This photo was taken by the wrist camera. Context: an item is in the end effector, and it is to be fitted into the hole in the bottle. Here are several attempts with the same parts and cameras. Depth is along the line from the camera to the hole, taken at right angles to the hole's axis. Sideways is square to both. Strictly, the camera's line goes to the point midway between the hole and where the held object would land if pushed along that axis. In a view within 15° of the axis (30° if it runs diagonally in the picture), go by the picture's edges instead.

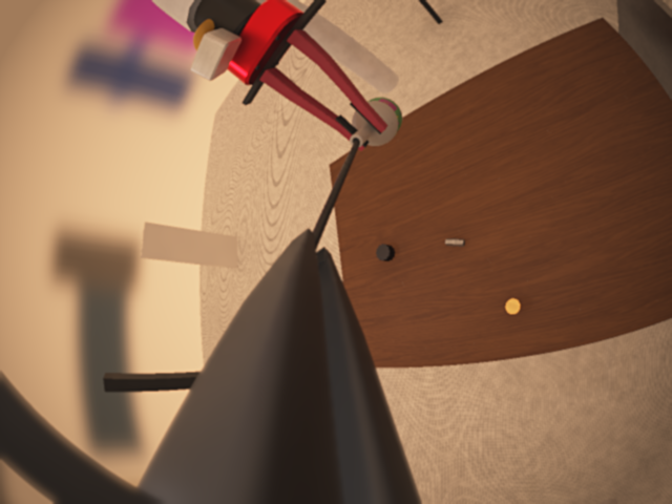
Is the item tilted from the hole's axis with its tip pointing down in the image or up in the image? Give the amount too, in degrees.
6° up
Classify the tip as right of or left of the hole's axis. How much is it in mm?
1.2 mm right
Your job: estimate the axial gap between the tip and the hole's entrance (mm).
1.7

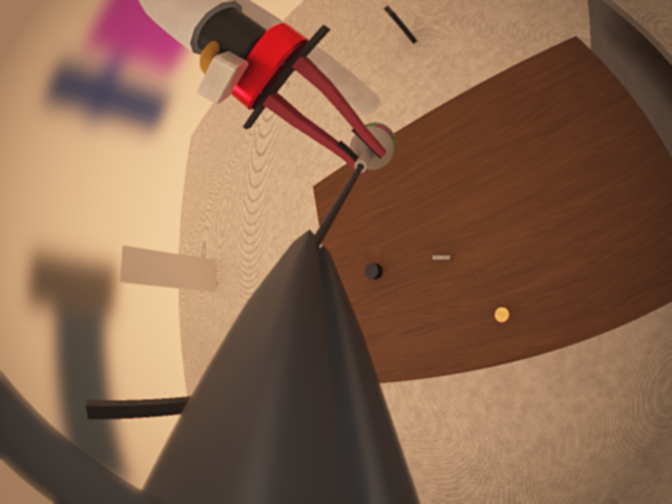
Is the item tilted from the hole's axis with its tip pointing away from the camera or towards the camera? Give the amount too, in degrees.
0°
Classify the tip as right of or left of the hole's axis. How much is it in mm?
0.0 mm
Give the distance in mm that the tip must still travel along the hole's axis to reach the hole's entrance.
Can't tell exactly from this far: about 0 to 21 mm. A closer look would help.

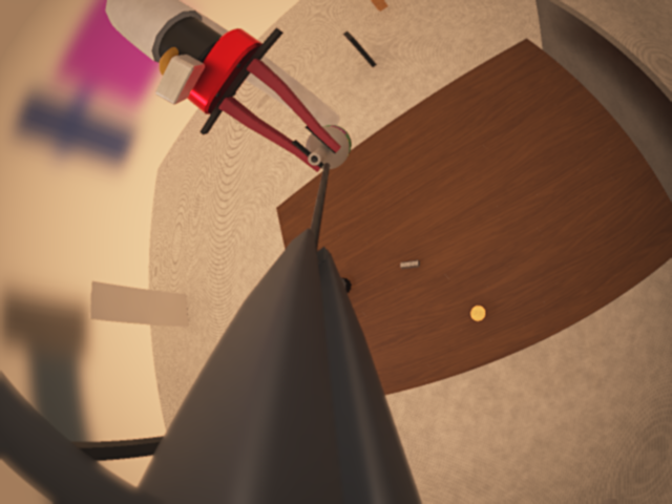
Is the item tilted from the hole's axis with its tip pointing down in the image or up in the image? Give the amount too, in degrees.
6° up
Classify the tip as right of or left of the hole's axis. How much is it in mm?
10.8 mm right
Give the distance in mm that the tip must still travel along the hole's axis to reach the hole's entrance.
Can't tell exactly from this far: about 0 to 16 mm. A closer look would help.

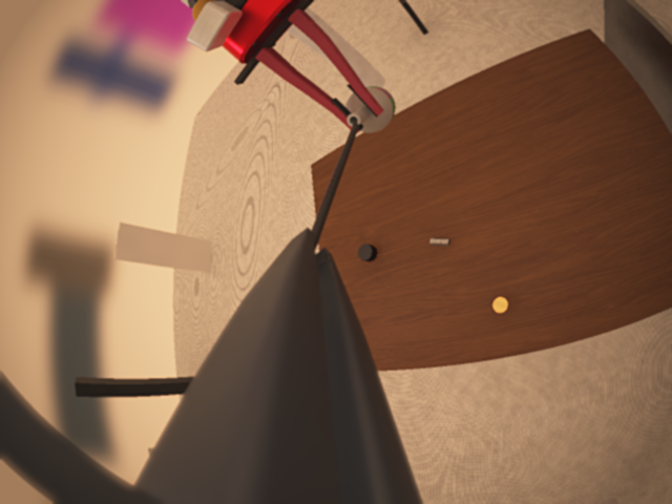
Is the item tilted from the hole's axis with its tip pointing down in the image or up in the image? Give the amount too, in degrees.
17° up
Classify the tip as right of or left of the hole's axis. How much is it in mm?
2.7 mm right
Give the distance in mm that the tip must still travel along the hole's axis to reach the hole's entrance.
Can't tell exactly from this far: about 0 to 18 mm. A closer look would help.
